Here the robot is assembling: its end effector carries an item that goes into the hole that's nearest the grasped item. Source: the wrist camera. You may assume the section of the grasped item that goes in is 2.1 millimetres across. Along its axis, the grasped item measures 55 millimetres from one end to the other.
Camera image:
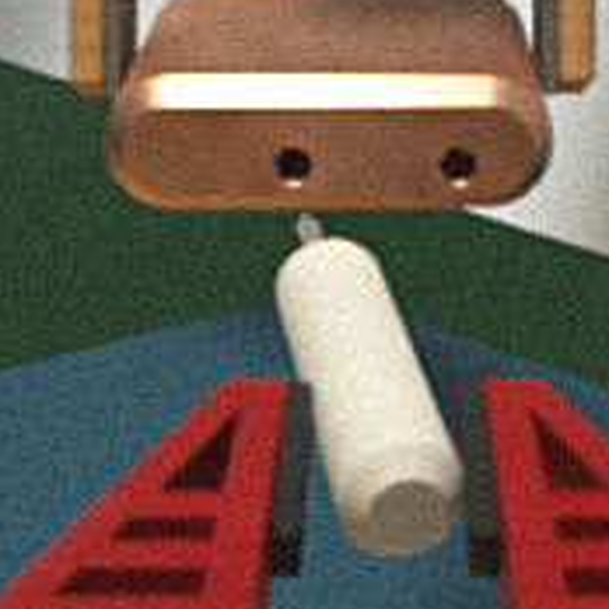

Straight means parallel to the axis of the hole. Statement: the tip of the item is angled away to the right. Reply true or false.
false

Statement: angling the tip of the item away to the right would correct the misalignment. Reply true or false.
true

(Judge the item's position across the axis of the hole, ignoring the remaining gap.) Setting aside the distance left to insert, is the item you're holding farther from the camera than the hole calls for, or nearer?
Farther

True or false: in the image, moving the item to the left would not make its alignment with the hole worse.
True

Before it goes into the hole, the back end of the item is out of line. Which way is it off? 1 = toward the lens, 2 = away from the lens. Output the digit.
2

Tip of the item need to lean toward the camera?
No

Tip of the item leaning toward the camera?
Yes
